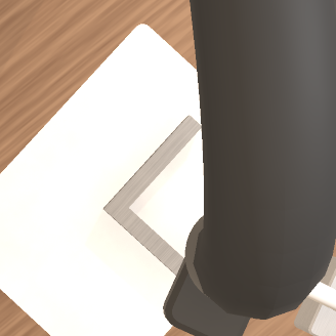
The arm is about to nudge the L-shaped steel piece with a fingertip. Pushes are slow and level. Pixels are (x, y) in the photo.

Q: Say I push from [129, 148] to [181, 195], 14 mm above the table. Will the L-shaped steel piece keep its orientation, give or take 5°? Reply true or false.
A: false
